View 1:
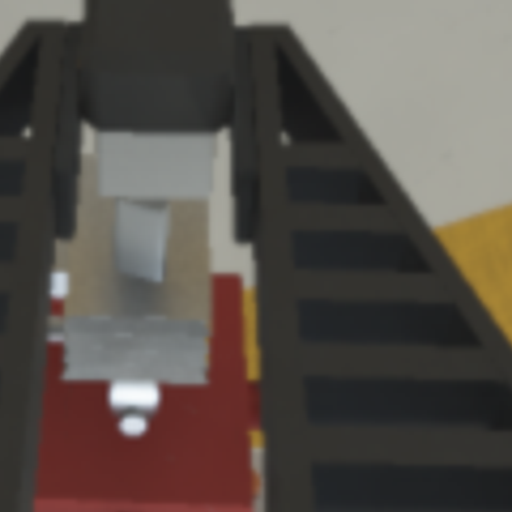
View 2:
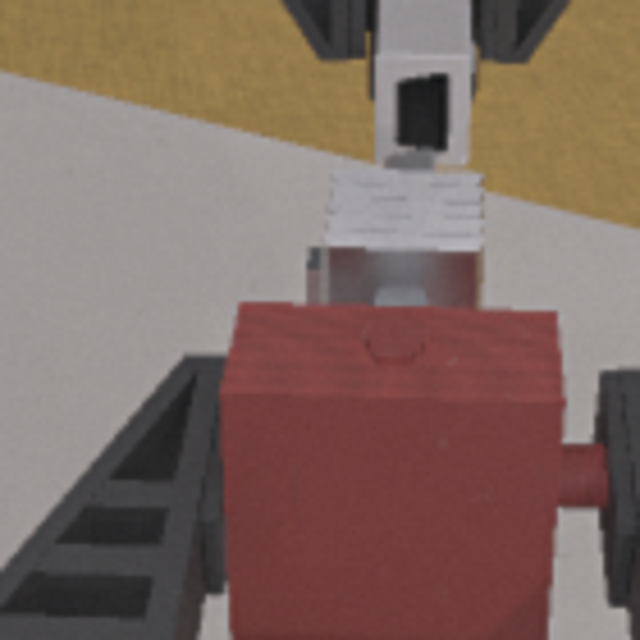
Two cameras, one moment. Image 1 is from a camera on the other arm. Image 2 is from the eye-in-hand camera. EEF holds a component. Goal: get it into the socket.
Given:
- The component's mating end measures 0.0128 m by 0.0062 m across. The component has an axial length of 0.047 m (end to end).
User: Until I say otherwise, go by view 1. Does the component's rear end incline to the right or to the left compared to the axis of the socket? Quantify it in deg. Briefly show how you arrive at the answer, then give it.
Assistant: Tip at (142, 164)
30 mm back along its center line: (135, 341)
If it were straight, that would be at (141, 306)
The difference has a component of 5.1 px to the left
At about 7.85 px/mm, that's 5.1 / 7.85 = 0.6 mm
Its rear end leans asin(0.6 / 30) = 1° that way, so its tip points to the right
Answer: 1 degree left
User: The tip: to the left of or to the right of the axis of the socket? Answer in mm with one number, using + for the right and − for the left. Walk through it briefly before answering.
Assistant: Tip at (142, 164), socket at (156, 118)
Gap along the axis ≈ 11.2 mm
Pushed straight in, it lands at (143, 103)
Its miss has a component of 13.2 px to the left
Scale that way ≈ 8.91 px/mm
Offset = 13.2 / 8.91 = 1.5 mm
Answer: -1.5
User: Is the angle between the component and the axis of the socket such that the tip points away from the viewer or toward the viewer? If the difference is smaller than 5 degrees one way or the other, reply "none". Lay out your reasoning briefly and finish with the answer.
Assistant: Tip at (142, 164)
30 mm back along its center line: (135, 341)
If it were straight, that would be at (141, 306)
The difference has a component of 36.7 px toward the viewer
At about 8.27 px/mm, that's 36.7 / 8.27 = 4.4 mm
Its rear end leans asin(4.4 / 30) = 8° that way, so its tip points away from the viewer
Answer: away
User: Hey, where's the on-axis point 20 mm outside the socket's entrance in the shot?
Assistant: (154, 224)
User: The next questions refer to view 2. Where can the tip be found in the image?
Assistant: (408, 190)
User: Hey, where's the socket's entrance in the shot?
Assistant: (422, 113)
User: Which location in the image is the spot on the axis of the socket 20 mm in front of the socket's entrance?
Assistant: (421, 236)
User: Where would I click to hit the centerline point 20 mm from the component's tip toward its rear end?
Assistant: (402, 308)
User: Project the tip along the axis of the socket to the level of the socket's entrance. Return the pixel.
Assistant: (410, 124)
